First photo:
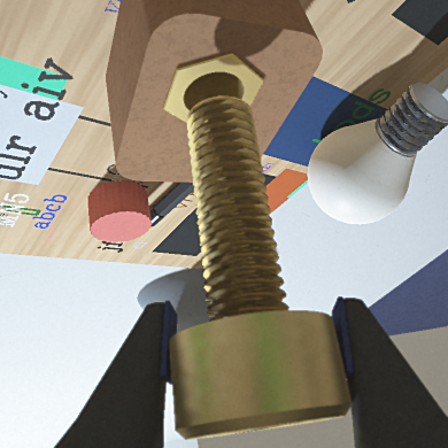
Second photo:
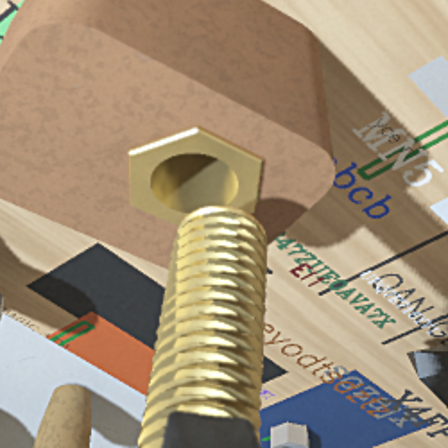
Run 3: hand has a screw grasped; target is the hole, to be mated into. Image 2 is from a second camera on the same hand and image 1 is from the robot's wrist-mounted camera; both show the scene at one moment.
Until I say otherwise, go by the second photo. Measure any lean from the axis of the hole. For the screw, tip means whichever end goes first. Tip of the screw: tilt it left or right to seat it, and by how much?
Left by 3°
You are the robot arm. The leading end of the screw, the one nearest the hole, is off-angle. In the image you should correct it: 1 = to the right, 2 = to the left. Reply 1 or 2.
2
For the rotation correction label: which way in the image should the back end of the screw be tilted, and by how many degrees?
Right, 3°
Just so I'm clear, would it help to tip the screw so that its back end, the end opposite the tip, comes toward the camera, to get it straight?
No
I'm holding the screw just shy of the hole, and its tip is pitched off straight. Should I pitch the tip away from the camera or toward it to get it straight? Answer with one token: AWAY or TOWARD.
TOWARD
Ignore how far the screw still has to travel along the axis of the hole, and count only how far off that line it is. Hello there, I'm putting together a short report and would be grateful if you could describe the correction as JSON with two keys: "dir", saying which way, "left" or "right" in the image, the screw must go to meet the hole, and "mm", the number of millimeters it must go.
{"dir": "left", "mm": 7}
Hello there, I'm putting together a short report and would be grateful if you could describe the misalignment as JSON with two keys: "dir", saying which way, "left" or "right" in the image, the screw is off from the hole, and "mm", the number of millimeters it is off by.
{"dir": "right", "mm": 7}
